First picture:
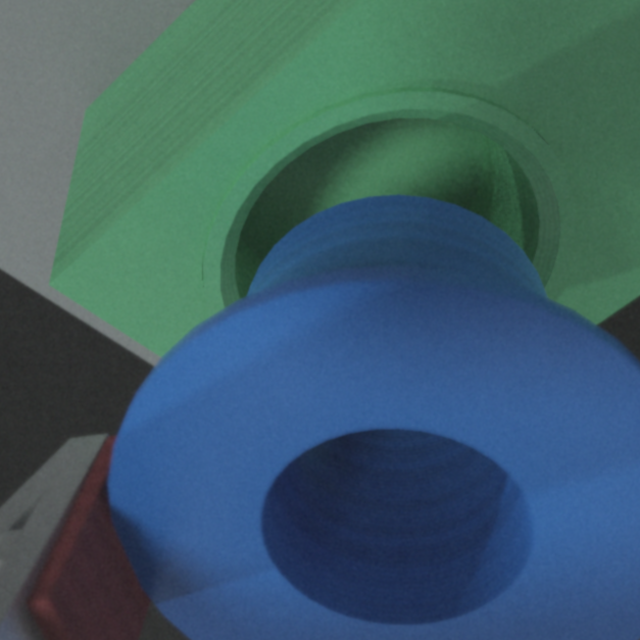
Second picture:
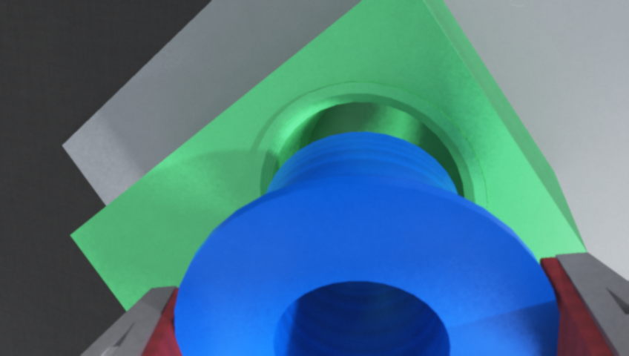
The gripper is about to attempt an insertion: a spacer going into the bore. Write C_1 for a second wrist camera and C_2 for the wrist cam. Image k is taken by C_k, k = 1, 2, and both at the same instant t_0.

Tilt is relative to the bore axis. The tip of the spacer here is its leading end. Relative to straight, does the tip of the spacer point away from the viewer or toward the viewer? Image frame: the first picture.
away
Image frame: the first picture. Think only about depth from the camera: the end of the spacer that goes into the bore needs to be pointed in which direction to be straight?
Toward the camera
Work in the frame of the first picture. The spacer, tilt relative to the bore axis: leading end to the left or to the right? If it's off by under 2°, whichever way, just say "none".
Right
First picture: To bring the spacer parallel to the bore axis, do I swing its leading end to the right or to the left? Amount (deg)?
10.7° left
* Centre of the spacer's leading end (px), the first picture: (394, 335)
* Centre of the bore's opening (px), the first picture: (394, 270)
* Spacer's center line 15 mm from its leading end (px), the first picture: (394, 418)
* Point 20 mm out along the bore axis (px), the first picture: (439, 379)
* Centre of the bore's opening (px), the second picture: (359, 203)
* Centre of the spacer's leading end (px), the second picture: (360, 223)
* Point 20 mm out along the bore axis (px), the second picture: (331, 245)
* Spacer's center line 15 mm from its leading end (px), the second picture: (360, 276)
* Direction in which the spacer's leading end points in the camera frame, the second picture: [0.09, -0.46, 0.88]
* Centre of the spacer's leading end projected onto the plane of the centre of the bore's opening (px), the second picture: (373, 201)
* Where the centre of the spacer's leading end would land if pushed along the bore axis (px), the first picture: (373, 277)
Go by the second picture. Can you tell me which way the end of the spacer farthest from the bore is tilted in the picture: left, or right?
Right
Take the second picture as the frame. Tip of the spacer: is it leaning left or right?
Left.
